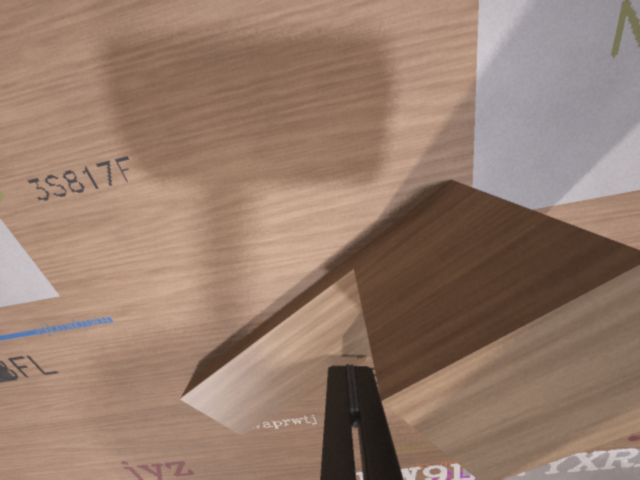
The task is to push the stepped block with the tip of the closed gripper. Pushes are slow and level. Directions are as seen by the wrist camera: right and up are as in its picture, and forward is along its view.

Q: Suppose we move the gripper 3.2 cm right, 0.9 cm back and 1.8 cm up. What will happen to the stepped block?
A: It slides, and turns counterclockwise by about 10° (seen from above).
